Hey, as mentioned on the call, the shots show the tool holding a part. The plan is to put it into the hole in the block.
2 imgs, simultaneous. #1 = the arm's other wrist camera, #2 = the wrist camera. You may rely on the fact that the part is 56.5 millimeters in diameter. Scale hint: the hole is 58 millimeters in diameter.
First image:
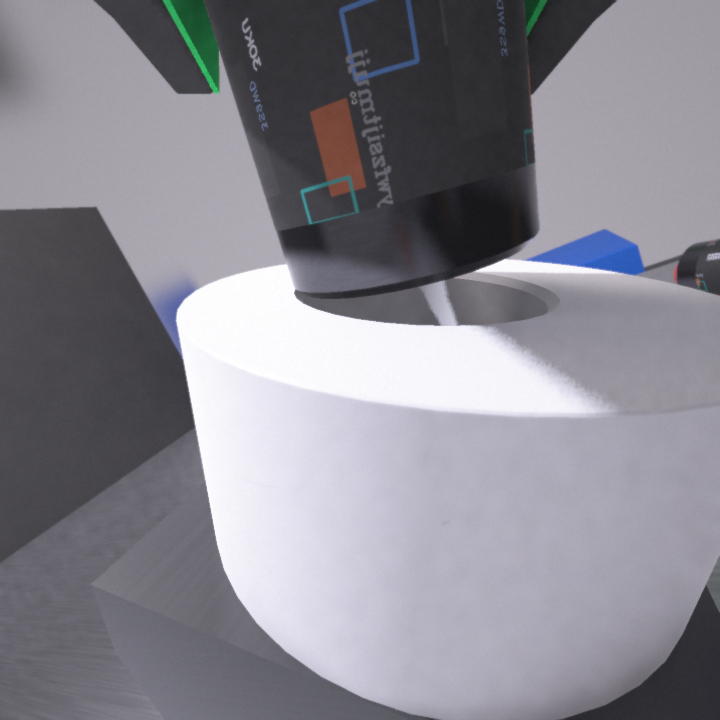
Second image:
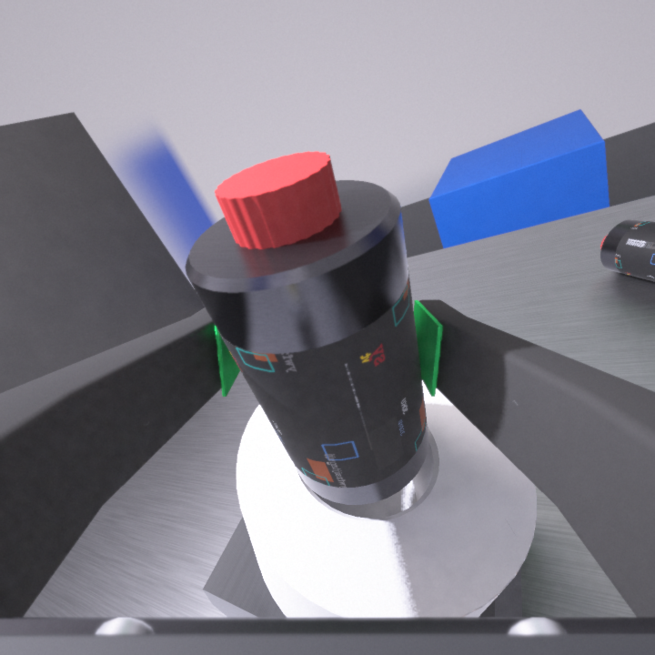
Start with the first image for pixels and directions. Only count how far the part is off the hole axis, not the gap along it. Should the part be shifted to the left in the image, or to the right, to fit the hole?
It should be shifted to the right.
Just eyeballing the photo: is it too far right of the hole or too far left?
It's too far left.
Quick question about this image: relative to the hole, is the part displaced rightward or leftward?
It's displaced leftward.
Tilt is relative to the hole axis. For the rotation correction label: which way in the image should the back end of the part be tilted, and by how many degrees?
Right, 13.8°
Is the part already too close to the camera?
Yes
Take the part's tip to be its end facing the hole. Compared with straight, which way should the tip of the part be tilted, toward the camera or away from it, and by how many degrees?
Toward the camera, 2.3°
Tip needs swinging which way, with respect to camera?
Toward the camera.
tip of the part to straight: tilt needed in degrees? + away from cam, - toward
-2.3°
